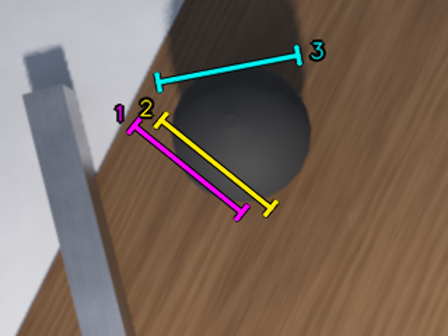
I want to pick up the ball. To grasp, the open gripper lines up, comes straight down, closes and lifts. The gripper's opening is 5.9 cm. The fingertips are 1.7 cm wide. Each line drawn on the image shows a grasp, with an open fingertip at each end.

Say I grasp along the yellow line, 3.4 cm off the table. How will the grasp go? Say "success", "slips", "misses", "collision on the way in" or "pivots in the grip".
success
